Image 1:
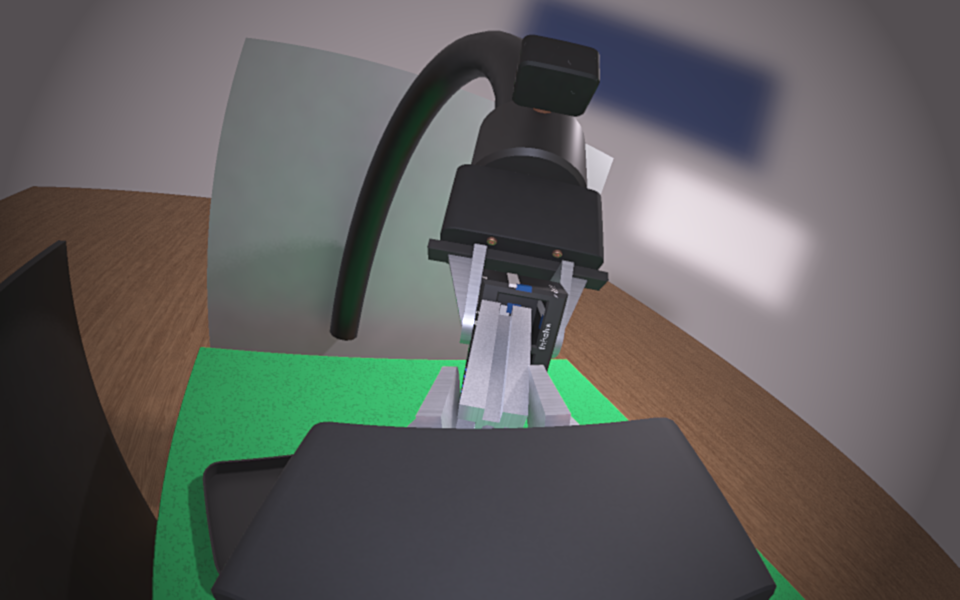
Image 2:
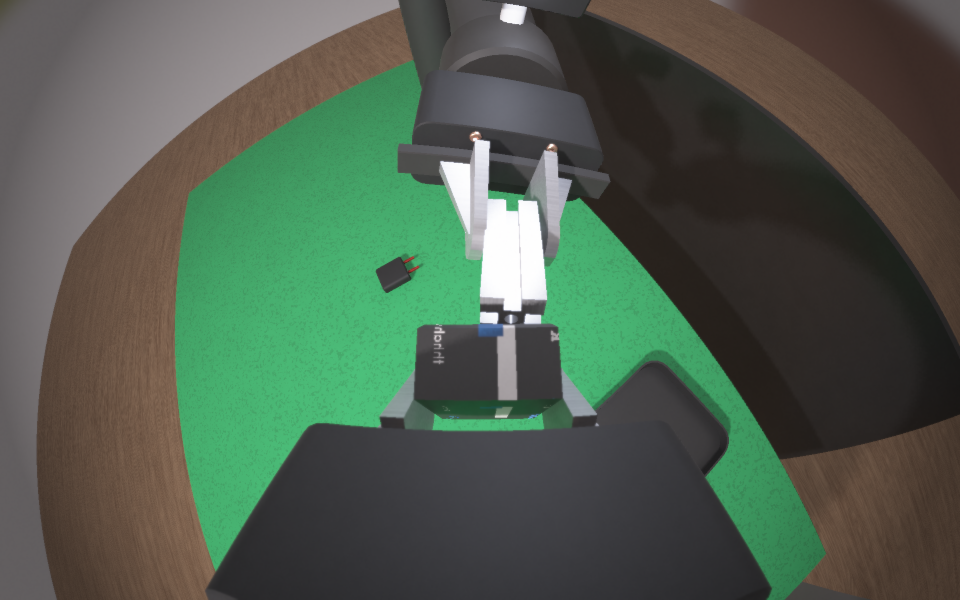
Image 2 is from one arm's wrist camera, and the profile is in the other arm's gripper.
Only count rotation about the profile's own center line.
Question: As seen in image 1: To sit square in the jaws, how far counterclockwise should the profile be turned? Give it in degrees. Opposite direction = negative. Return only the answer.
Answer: 9.4

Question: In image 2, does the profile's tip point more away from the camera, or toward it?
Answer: Toward

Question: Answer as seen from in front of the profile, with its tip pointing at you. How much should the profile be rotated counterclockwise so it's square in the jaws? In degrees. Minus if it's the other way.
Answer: -9.4
